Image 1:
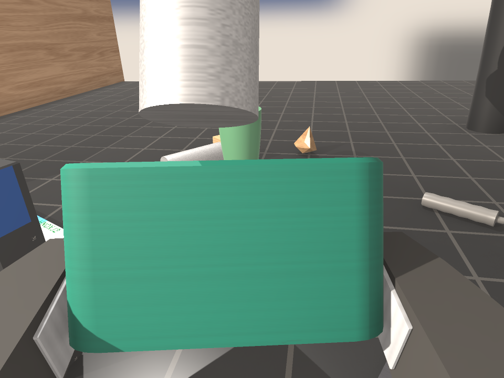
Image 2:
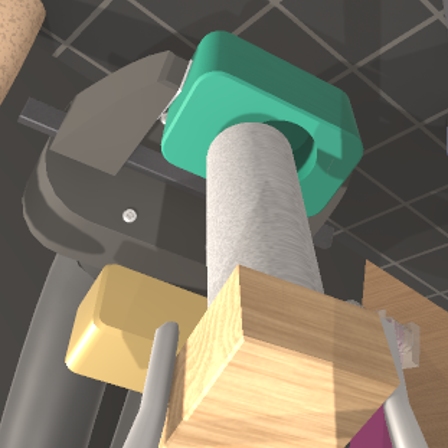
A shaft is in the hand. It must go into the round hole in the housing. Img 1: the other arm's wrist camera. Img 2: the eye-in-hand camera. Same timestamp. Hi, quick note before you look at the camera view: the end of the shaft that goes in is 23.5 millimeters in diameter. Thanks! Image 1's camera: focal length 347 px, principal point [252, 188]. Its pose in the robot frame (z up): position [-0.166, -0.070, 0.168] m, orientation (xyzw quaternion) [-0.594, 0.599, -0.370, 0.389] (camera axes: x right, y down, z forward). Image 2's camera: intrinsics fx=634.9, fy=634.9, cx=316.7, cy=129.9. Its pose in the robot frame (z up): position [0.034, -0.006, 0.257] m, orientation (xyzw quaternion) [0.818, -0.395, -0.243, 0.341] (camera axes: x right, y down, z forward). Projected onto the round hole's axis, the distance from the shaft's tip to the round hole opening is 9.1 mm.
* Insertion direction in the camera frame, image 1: [0.02, 1.00, 0.05]
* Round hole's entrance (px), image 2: [276, 155]
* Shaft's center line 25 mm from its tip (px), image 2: [256, 214]
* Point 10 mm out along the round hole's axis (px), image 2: [277, 174]
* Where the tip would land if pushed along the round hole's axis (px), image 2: [250, 142]
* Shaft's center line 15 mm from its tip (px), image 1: [200, 43]
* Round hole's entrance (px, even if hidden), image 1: [245, 162]
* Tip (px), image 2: [250, 159]
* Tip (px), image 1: [200, 117]
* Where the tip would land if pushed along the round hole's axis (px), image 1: [201, 163]
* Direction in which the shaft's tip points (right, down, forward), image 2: [-0.15, -0.49, 0.86]

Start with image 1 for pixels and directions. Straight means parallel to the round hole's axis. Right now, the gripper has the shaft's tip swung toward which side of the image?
Left
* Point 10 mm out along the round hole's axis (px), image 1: [244, 112]

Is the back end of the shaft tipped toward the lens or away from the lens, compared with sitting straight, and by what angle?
Away from the lens, 3°

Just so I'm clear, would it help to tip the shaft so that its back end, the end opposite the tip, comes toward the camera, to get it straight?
Yes
